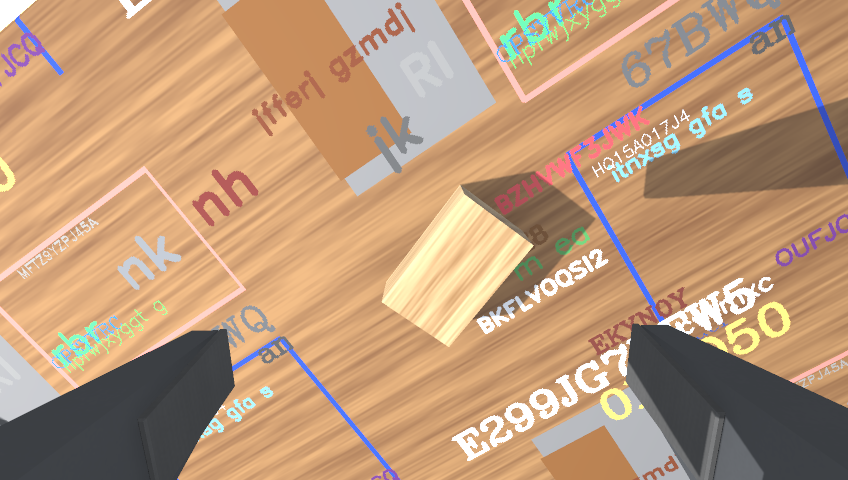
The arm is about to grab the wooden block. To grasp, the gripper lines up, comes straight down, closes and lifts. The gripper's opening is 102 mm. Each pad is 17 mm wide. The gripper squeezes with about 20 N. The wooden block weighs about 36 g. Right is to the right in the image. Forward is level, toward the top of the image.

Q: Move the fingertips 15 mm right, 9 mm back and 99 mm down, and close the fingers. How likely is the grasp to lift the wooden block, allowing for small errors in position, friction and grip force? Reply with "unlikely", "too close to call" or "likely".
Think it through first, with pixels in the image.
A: Open fingertips: (350, 265) and (570, 262)
Their height above the table: 16 mm
Way in: clear.
The fingers overlap it by 10 mm from their tips.
Width at the pads: 59 mm
Once gripped, the pads press on it about 10° from head-on.
Weight: about 36 g
Center of mass: (454, 265), 2 mm horizontally from the middle of where it's gripped
The pads can hold that.
Answer: likely
